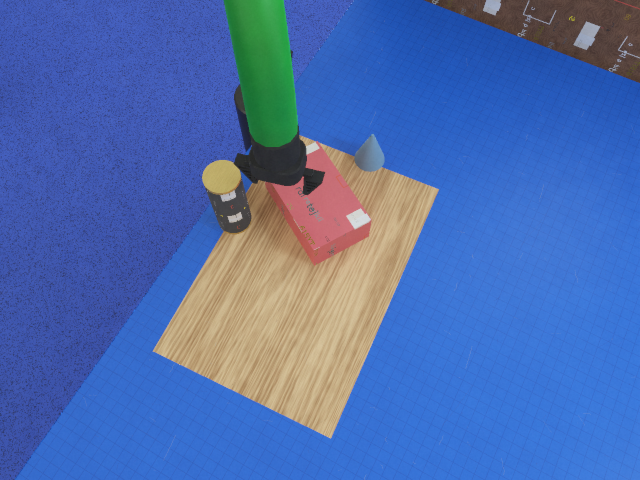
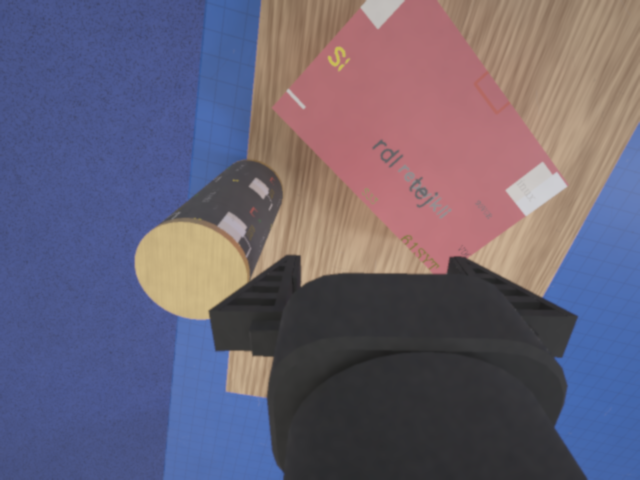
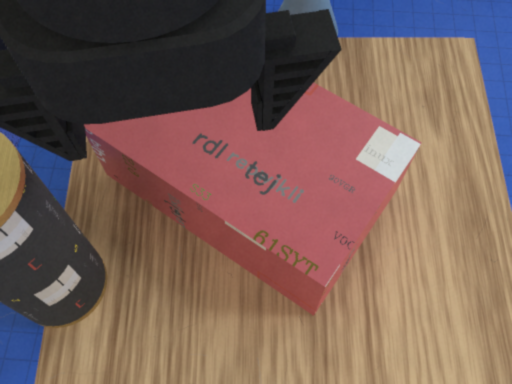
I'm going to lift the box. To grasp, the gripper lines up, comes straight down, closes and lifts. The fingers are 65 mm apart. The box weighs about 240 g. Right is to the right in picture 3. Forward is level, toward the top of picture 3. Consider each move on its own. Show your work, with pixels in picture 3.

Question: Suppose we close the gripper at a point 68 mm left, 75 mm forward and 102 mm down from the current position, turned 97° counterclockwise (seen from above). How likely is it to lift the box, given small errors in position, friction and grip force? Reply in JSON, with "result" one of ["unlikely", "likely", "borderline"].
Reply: Open fingertips: [82, 73] and [100, 159]
Their height above the table: 35 mm
Way in: a finger hits the box at [101, 137].
Answer: {"result": "unlikely"}

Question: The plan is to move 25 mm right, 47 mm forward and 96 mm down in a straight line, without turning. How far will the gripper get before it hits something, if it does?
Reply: Path of the gripper's tip: [171, 129] to [242, 149]
Height above the table: 137 mm to 41 mm
After 89 mm, a finger hits the box at [289, 127].
Answer: About 89 mm

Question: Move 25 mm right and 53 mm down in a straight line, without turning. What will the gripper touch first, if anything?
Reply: Path of the gripper's tip: [171, 129] to [239, 190]
Height above the table: 137 mm to 84 mm
Nothing is in the way.
Answer: Nothing
